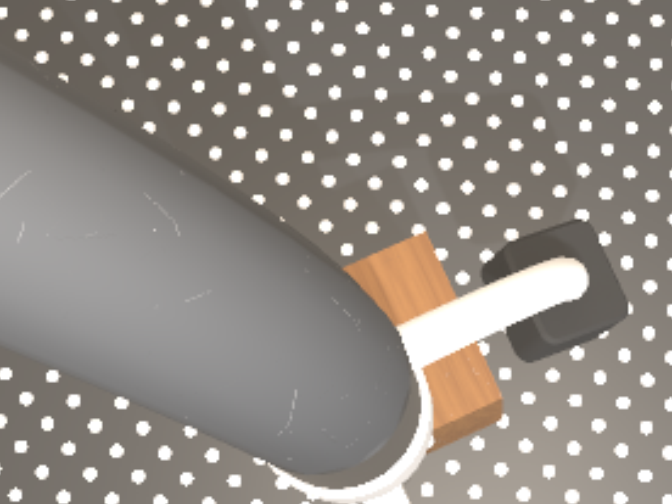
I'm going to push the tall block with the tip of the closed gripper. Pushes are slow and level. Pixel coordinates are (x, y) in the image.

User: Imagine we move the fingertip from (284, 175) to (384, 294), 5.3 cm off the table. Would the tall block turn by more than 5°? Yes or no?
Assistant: No
